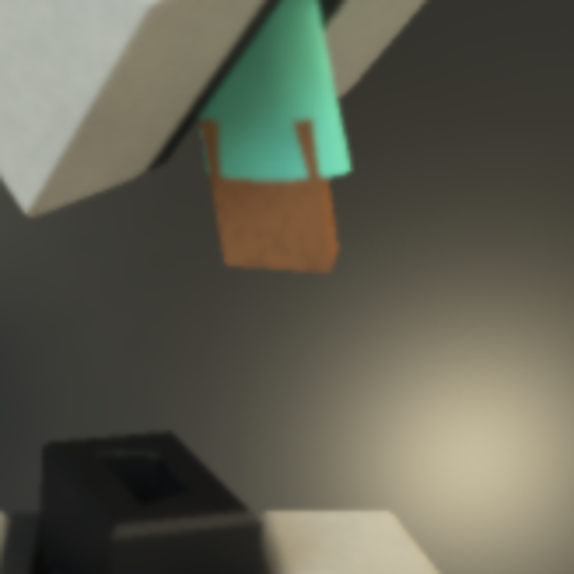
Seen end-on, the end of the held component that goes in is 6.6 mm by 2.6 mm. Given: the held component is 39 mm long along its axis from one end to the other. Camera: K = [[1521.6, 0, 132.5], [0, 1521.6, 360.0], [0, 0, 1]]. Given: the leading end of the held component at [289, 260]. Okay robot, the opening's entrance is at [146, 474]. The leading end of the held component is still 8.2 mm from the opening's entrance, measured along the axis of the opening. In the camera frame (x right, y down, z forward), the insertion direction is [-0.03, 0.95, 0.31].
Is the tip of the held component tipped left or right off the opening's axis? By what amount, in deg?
right, 12.0 degrees
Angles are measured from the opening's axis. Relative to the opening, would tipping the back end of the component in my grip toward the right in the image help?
Yes
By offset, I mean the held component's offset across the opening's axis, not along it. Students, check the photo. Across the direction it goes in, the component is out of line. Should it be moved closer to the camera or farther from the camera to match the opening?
Closer
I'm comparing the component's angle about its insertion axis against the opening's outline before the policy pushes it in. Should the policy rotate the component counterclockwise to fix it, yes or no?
No.
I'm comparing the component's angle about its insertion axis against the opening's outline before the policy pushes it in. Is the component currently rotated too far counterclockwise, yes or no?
Yes.
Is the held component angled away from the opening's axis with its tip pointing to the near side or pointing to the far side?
far side
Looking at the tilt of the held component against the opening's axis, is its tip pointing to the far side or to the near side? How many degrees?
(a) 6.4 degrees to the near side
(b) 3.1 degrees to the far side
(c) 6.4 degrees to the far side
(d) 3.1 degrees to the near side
c
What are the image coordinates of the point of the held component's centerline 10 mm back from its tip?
[262, 76]
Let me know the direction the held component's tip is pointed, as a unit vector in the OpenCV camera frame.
[0.18, 0.90, 0.39]
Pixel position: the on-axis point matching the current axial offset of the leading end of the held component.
[153, 310]
